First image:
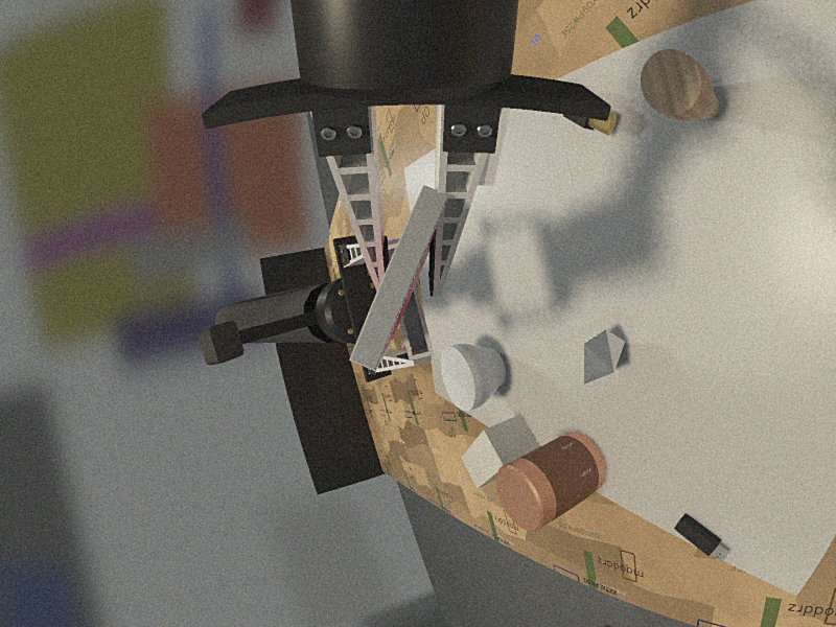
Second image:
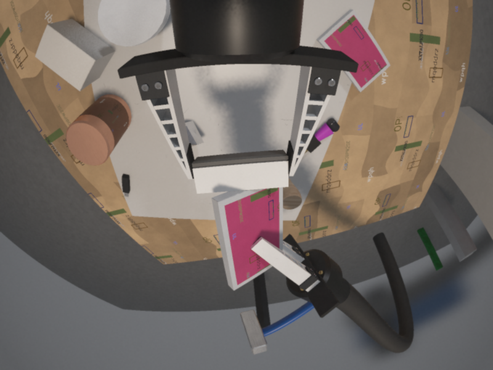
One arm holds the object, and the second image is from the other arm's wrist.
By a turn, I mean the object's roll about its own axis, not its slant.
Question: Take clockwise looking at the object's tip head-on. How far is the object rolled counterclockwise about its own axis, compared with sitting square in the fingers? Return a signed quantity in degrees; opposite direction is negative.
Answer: 24
